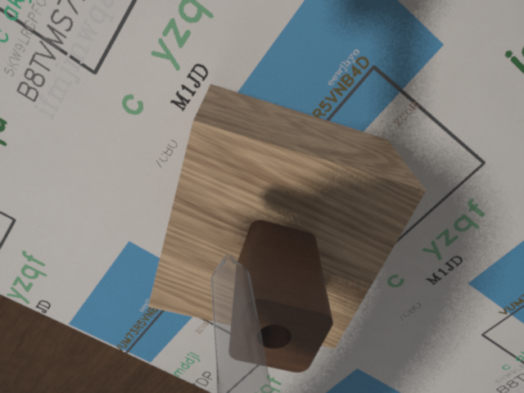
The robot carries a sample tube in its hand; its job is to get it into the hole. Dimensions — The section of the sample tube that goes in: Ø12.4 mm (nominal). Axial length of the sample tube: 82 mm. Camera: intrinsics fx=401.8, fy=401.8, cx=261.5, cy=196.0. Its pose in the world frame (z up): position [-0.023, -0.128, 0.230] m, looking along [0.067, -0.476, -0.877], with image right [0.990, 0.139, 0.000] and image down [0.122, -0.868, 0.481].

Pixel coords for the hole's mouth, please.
x=274, y=336
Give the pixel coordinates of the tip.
x=227, y=258
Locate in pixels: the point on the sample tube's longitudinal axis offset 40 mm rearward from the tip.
x=239, y=354
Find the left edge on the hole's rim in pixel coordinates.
x=257, y=336
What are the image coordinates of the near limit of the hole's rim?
x=275, y=324
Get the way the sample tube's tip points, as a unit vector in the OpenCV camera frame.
[-0.15, -0.48, 0.87]
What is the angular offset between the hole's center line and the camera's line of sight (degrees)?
48 deg
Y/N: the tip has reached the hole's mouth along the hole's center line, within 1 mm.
Yes
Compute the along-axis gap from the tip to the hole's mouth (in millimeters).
0.4 mm
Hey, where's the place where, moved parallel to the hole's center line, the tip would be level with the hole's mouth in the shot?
x=228, y=257
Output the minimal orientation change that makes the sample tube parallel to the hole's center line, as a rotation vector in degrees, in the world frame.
[1, -8, 0]
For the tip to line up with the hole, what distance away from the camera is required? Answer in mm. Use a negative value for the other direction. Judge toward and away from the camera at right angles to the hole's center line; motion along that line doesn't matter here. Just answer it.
37.6
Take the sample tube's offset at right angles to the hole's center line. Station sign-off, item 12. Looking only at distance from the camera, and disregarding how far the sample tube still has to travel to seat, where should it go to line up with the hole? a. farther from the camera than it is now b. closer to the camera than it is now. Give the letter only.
a
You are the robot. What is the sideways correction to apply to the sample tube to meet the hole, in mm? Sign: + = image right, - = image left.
+17.5 mm
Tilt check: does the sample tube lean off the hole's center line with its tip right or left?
Left
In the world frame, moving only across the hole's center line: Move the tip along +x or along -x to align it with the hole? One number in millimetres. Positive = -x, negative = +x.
-21.4
